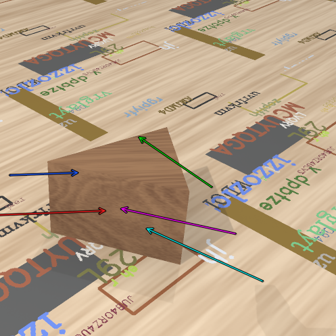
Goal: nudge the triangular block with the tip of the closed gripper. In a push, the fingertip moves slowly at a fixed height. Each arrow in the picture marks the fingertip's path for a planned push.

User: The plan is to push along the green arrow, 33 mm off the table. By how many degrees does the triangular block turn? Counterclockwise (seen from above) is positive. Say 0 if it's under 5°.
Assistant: 24
